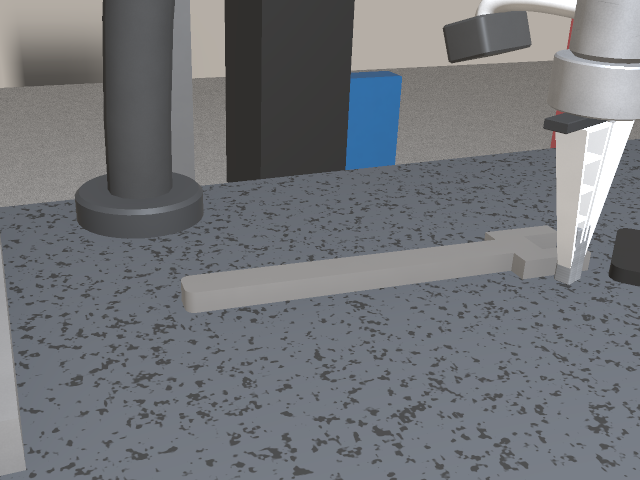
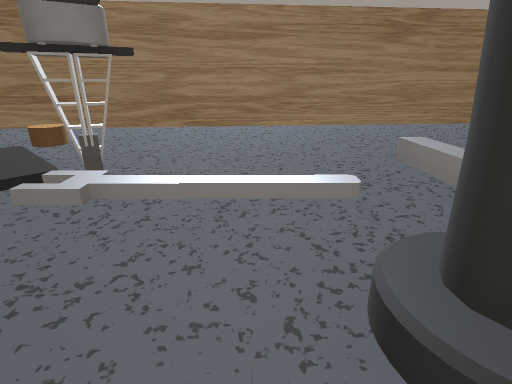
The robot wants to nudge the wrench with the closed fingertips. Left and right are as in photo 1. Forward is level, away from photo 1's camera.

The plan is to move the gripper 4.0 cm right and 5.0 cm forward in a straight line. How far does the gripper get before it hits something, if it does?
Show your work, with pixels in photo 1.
Path of the gripper's tip: [567, 279] to [603, 248]
Height above the table: 0.5 cm to 0.5 cm
After 1.5 cm, a finger hits the wrench at [576, 254].
Answer: About 1.5 cm
